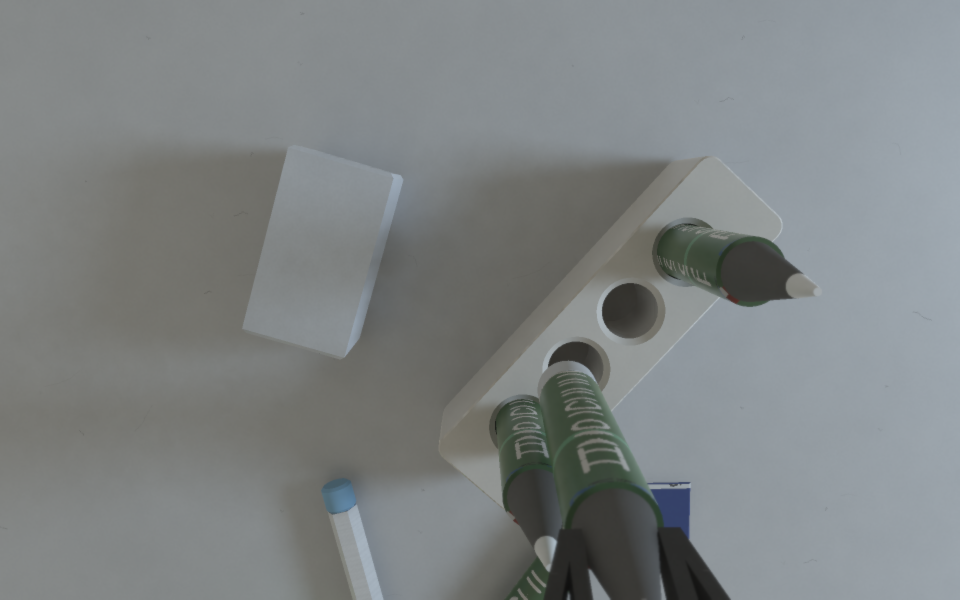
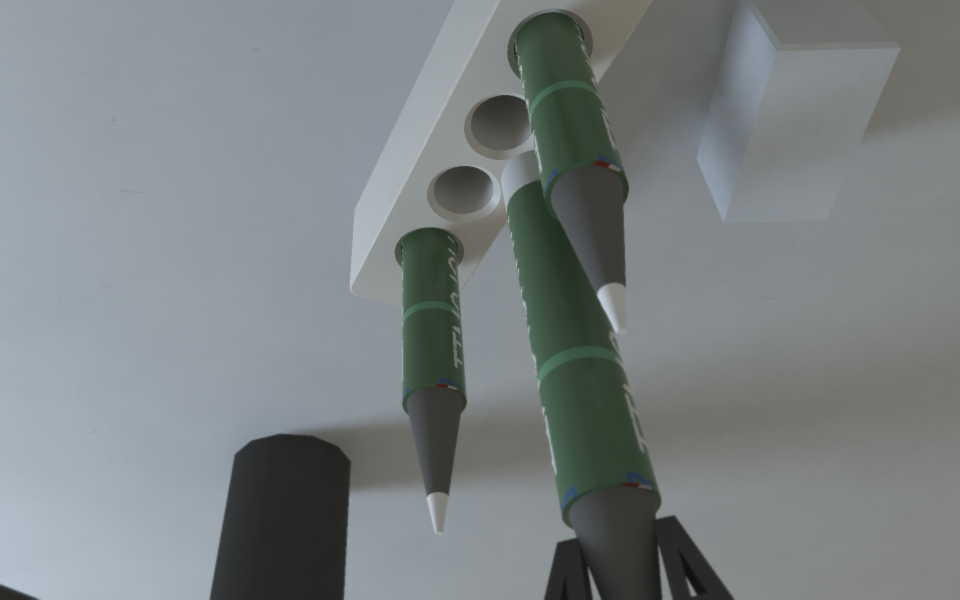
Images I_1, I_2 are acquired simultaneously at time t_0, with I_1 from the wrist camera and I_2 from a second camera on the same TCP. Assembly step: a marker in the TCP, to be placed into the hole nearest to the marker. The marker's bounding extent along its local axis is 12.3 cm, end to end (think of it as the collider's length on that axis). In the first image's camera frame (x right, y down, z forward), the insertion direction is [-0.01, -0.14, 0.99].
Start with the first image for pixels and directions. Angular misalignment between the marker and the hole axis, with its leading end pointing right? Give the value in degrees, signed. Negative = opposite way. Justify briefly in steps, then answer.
Leading end at [566, 388]
50 mm back along its center line: [587, 449]
If it were straight, that would be at [594, 448]
The difference has a component of 6.5 px left
At about 4.75 px/mm, that's 6.5 / 4.75 = 1.4 mm
Its tail end leans asin(1.4 / 50) = 2° that way, so its leading end points right
Answer: 2
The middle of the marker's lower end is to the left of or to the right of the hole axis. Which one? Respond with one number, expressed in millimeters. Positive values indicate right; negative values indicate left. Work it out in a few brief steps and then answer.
Leading end at [566, 388], hole at [576, 370]
Gap along the axis ≈ 22.3 mm
Pushed straight in, it lands at [558, 370]
Its miss has a component of 18.0 px left
Scale that way ≈ 3.32 px/mm
Offset = 18.0 / 3.32 = 5.4 mm
Answer: -5.4
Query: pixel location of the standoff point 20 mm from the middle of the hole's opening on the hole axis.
[585, 386]
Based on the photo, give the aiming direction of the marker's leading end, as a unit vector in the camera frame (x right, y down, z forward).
[0.02, -0.15, 0.99]
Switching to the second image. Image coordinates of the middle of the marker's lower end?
[534, 175]
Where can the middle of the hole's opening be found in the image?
[503, 127]
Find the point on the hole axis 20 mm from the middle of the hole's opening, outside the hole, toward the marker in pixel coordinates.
[511, 175]
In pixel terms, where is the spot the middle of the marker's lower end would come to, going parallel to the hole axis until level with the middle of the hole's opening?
[524, 122]
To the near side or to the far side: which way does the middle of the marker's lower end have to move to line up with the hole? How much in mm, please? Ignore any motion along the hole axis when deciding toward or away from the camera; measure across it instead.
0.5 mm to the far side
